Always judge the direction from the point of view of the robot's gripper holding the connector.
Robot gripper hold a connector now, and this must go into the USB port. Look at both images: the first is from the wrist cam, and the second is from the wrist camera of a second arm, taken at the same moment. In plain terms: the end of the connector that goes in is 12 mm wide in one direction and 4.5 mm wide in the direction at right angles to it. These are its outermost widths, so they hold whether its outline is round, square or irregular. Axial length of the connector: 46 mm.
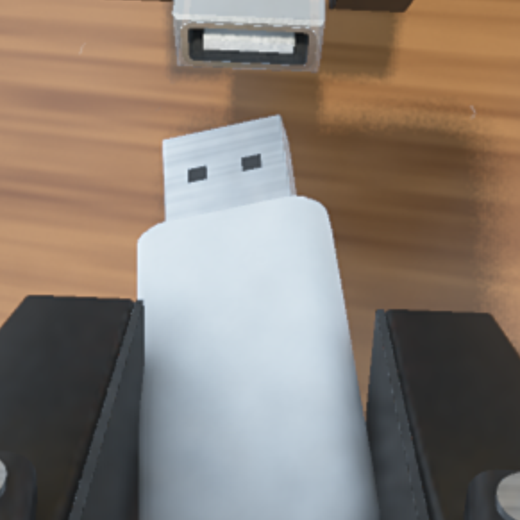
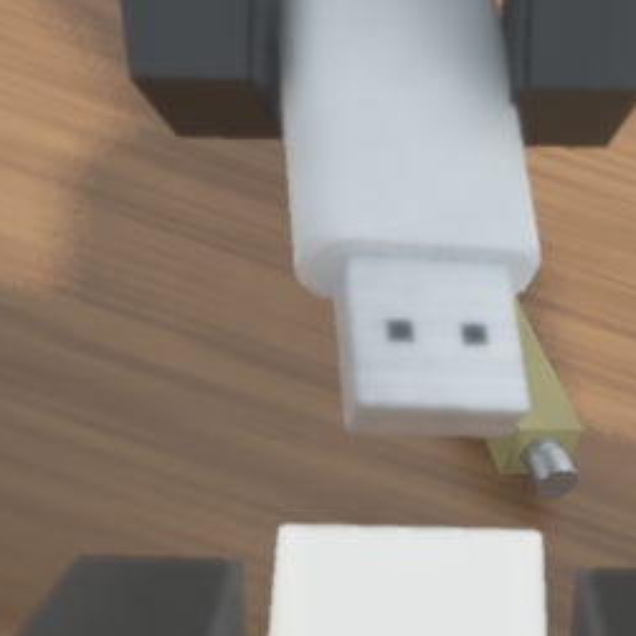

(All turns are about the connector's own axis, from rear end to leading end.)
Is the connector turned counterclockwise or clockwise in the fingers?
counterclockwise

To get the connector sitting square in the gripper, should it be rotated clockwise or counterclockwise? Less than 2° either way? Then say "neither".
clockwise
